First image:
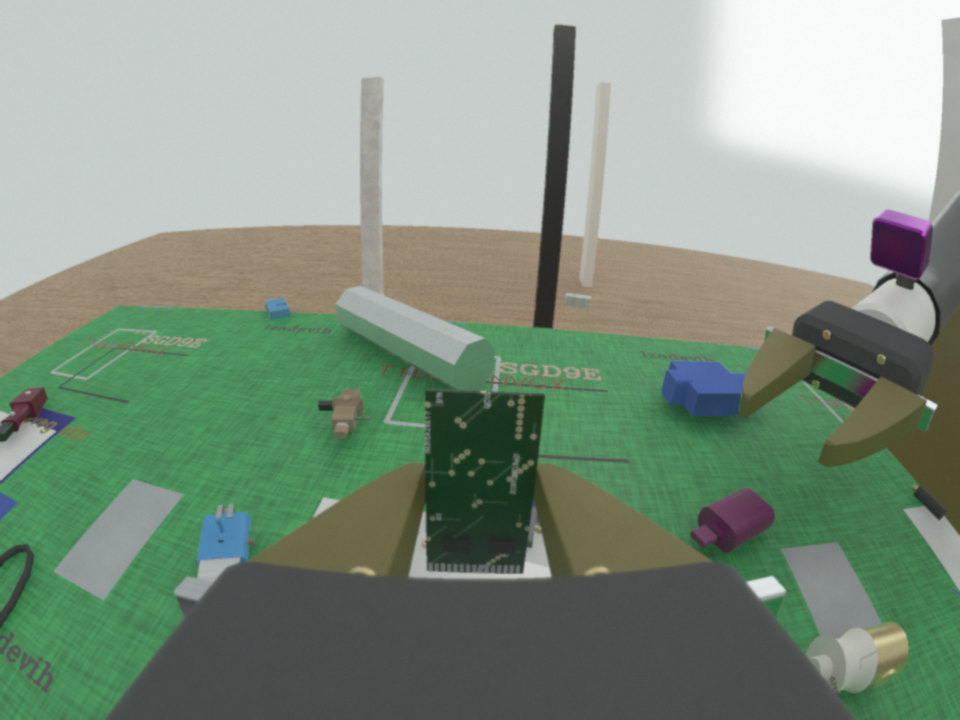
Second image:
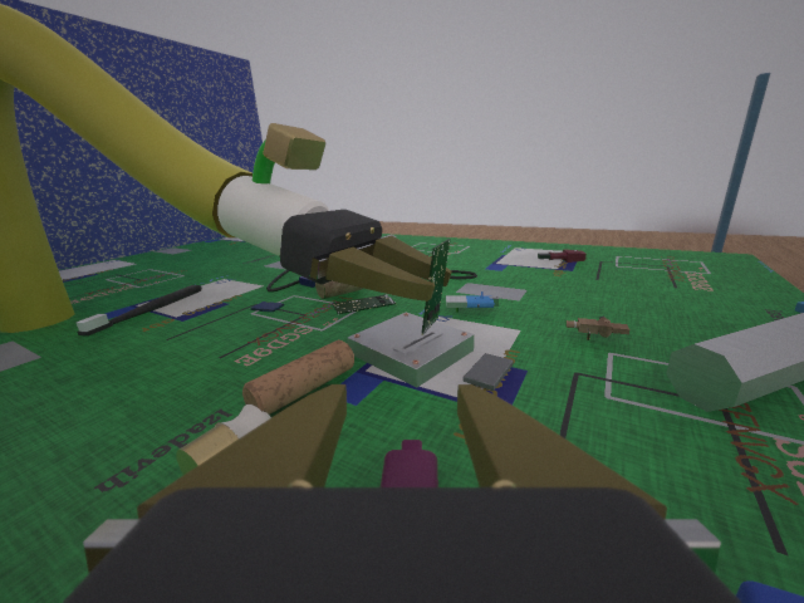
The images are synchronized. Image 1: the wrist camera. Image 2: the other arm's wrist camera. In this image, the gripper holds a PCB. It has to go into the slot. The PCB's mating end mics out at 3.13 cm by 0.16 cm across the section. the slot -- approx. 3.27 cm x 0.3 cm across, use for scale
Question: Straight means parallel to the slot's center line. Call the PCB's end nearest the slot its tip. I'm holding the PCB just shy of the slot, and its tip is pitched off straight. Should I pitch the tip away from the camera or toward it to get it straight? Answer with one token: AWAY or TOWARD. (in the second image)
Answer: TOWARD

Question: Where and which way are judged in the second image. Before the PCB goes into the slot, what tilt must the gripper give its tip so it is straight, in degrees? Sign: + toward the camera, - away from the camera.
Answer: +4°

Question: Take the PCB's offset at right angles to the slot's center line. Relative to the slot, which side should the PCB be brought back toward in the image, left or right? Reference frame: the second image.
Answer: Left

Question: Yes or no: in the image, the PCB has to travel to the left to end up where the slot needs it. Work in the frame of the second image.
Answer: Yes

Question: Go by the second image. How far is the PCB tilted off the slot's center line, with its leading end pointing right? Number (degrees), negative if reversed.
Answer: -8

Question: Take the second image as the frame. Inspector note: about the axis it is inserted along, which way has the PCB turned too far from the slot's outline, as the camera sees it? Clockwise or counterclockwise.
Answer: counterclockwise

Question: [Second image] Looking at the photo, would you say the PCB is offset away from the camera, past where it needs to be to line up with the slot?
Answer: Yes

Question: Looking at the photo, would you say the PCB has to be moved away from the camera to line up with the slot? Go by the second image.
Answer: No
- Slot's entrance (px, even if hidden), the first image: (492, 604)
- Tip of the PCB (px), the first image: (475, 572)
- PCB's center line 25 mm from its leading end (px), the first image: (478, 511)
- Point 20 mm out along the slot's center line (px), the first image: (497, 568)
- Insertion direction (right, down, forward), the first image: [-0.04, 0.90, 0.44]
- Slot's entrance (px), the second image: (418, 339)
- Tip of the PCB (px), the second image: (430, 326)
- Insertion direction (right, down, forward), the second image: [0.04, 0.94, 0.35]
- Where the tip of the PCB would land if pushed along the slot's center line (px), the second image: (430, 337)
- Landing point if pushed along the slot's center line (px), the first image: (474, 588)
